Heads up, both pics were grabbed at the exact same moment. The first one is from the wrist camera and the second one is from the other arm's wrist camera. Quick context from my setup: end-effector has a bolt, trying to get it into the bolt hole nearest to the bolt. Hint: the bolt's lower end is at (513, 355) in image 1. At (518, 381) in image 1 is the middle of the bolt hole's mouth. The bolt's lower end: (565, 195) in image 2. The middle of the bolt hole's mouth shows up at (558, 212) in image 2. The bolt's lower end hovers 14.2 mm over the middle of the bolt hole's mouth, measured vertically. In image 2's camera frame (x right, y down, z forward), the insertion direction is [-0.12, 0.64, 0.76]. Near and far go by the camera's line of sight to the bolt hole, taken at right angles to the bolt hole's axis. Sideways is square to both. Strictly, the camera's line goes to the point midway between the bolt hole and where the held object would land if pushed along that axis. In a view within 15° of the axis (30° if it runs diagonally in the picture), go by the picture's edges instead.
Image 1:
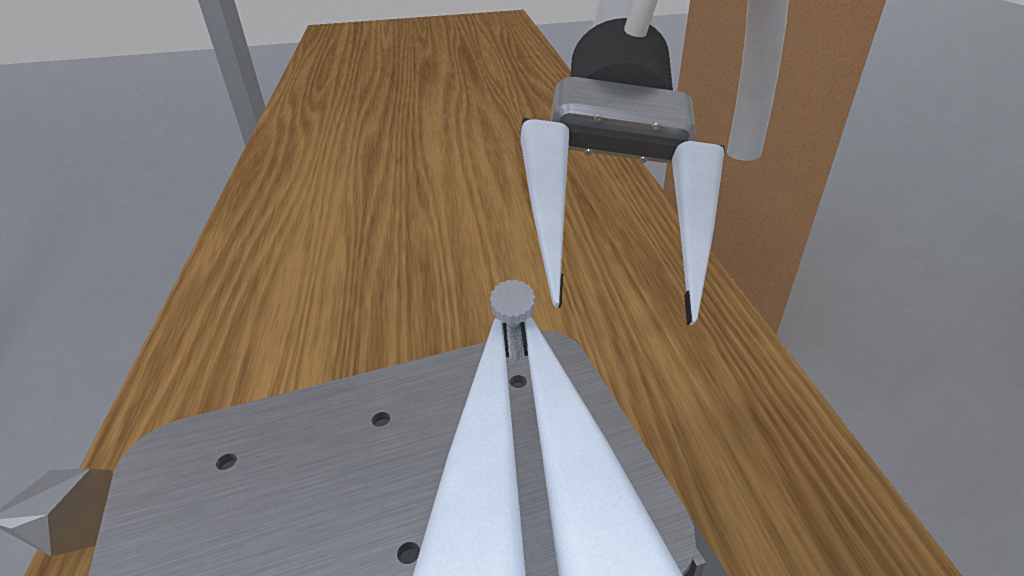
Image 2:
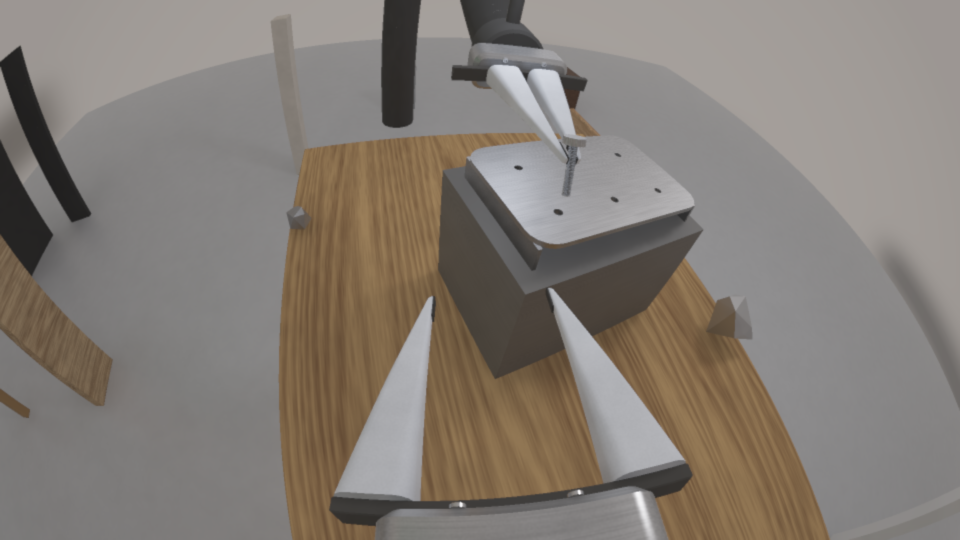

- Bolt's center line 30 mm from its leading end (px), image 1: (512, 311)
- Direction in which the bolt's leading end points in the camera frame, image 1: [0.02, 0.59, 0.81]
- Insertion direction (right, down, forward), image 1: [0.04, 0.80, 0.60]
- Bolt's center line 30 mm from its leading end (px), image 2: (573, 149)
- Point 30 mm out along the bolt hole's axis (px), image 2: (570, 175)
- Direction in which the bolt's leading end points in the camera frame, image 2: [-0.07, 0.84, 0.54]
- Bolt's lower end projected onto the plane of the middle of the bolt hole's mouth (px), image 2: (560, 212)
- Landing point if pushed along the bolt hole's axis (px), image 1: (515, 382)
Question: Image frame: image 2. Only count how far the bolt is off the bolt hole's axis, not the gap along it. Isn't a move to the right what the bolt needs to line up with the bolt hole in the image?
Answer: No
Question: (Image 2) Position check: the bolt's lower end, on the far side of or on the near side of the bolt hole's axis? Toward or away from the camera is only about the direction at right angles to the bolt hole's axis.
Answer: Far side
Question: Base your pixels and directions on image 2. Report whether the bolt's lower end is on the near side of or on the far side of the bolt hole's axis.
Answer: Far side
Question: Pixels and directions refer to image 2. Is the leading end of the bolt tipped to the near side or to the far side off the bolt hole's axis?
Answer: Near side
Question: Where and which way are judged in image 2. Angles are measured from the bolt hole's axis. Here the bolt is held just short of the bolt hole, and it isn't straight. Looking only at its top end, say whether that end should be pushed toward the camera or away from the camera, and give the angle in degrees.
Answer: Toward the camera, 15°
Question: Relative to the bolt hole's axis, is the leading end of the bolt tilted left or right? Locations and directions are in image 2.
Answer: Right
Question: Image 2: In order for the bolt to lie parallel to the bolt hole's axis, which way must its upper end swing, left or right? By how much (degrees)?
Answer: Right, 9°
